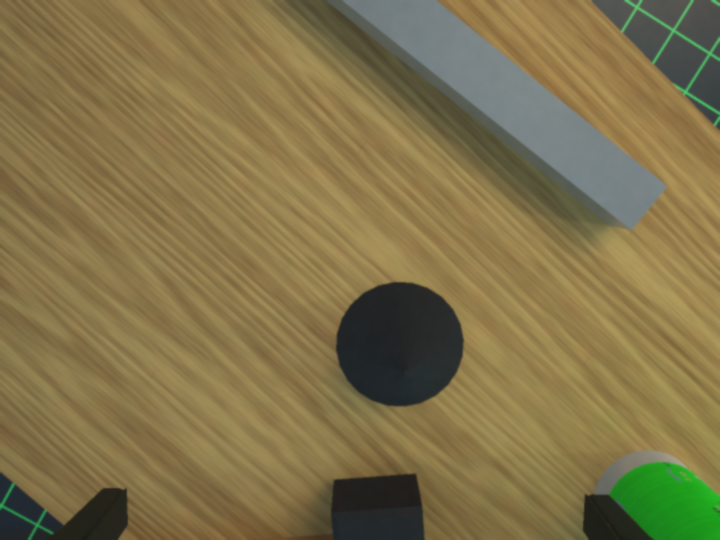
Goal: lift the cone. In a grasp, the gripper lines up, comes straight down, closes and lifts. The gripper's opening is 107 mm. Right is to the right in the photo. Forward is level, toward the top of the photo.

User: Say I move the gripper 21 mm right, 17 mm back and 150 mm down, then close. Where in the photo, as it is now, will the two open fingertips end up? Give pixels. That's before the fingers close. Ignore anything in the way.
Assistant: (284, 387) and (523, 390)

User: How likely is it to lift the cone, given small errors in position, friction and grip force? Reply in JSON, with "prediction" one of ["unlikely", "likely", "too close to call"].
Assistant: {"prediction": "unlikely"}
